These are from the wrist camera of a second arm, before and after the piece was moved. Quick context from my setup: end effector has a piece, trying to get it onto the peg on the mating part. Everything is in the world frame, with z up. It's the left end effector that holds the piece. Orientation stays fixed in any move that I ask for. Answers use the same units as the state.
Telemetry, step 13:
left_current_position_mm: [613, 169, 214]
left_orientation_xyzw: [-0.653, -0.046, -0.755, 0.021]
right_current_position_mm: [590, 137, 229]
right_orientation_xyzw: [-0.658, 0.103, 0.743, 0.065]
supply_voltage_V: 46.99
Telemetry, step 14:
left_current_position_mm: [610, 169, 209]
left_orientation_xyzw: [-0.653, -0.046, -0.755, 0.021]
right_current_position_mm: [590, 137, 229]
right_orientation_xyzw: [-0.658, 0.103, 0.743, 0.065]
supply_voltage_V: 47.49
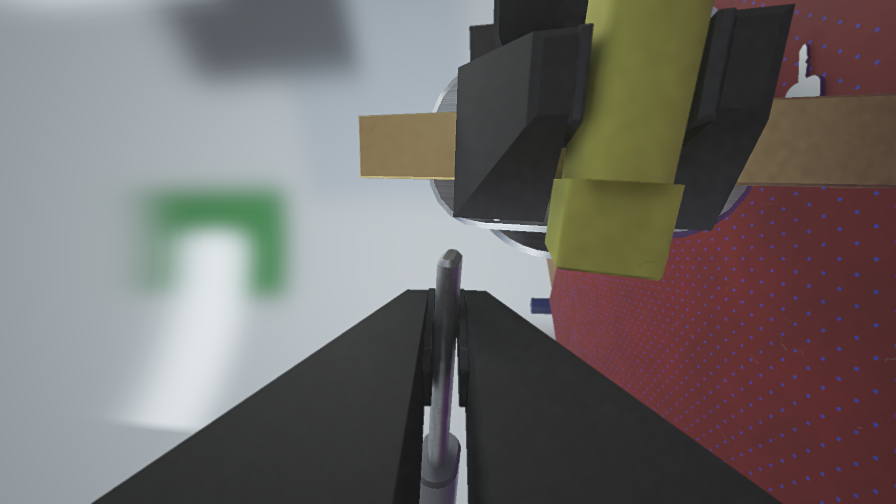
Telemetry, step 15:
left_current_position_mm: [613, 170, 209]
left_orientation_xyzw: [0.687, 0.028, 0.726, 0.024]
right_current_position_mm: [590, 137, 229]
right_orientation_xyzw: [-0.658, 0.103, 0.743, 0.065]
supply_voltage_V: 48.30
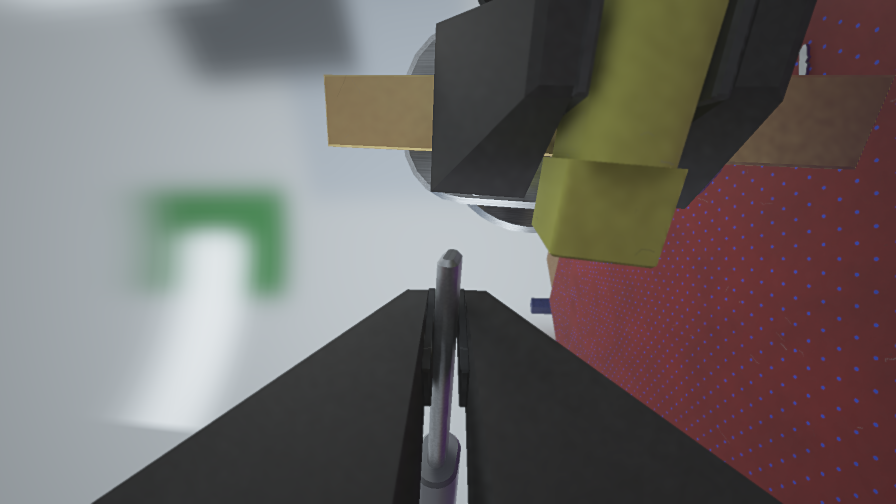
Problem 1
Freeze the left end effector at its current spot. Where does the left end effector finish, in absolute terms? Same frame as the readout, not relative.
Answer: [613, 170, 209]
